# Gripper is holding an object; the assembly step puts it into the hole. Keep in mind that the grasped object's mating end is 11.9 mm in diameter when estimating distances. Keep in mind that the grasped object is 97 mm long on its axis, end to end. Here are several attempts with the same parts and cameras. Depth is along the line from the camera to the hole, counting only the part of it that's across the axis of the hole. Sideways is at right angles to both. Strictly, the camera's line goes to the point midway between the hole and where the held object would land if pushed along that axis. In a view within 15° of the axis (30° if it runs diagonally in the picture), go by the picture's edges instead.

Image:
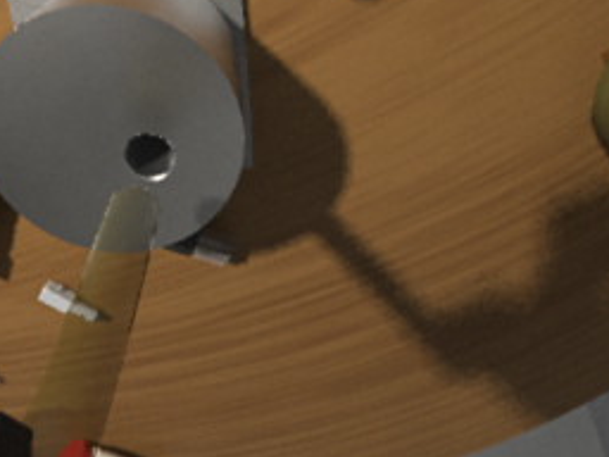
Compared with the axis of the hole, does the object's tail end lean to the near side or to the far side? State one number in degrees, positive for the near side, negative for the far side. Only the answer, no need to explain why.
0
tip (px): (135, 205)
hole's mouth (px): (149, 157)
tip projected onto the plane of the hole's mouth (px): (149, 157)

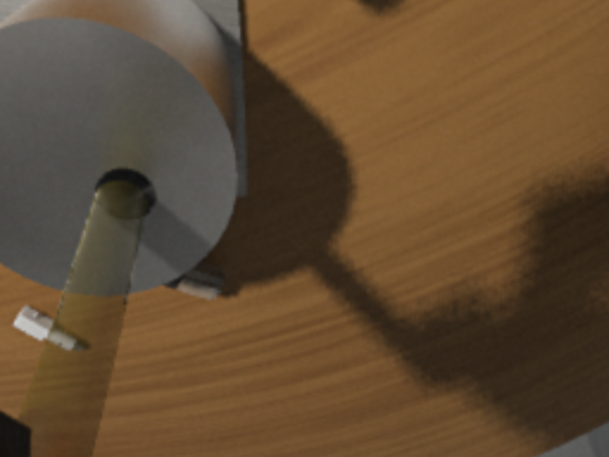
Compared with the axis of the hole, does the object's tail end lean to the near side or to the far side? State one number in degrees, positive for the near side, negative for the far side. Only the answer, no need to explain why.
0
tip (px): (121, 199)
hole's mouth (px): (125, 194)
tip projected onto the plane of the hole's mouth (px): (121, 198)

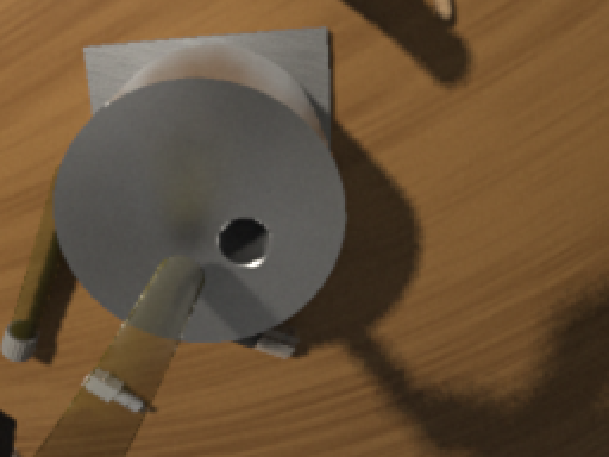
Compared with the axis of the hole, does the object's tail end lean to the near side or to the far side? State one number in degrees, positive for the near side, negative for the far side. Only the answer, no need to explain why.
4
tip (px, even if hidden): (181, 275)
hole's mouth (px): (244, 242)
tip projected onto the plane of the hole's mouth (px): (186, 255)

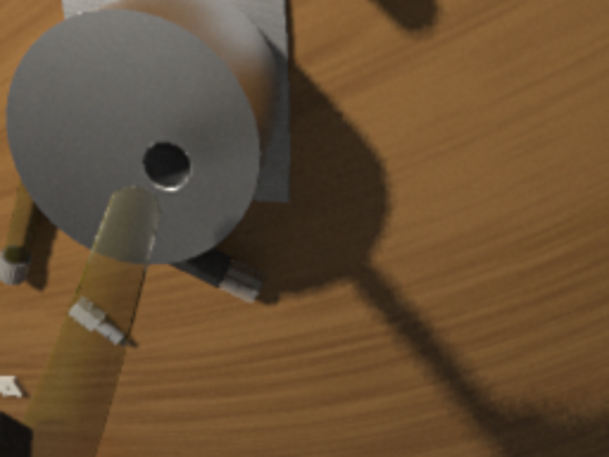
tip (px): (135, 205)
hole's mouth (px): (166, 166)
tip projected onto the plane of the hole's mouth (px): (167, 165)

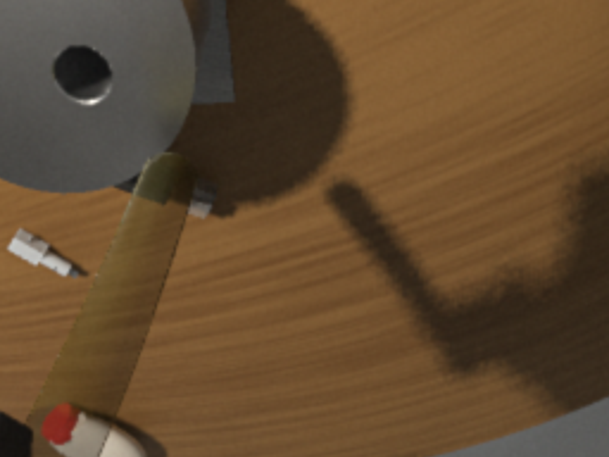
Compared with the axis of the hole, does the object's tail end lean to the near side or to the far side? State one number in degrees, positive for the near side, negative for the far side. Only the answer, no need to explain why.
-6
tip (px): (171, 172)
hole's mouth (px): (81, 74)
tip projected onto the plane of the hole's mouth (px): (177, 152)

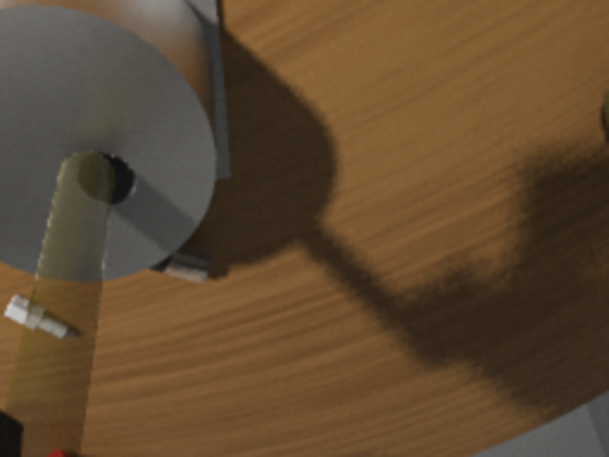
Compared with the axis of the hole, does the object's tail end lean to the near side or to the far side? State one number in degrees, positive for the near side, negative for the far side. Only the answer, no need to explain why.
-3
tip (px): (87, 170)
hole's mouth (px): (105, 179)
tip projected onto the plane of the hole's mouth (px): (89, 165)

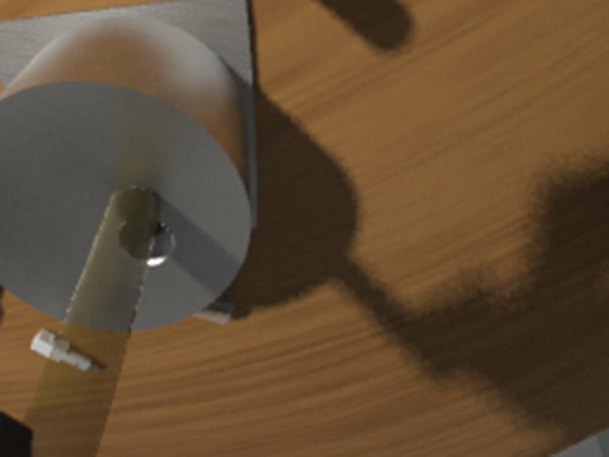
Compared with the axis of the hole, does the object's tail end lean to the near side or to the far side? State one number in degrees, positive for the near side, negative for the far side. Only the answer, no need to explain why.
0
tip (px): (135, 205)
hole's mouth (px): (144, 241)
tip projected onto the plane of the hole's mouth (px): (135, 204)

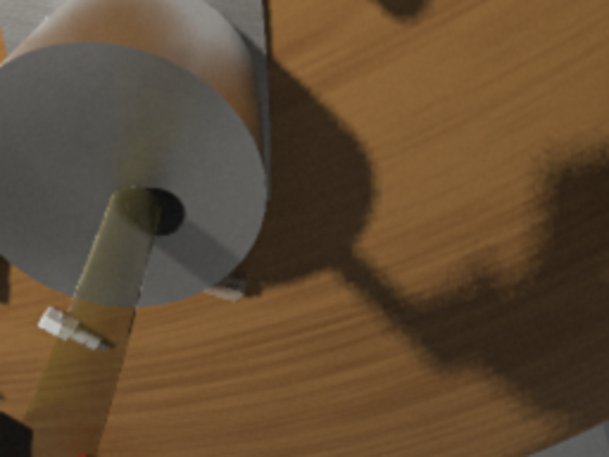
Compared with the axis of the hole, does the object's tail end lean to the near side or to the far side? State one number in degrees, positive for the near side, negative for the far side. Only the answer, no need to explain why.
2
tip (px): (135, 205)
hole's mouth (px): (155, 212)
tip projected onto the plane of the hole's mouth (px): (135, 204)
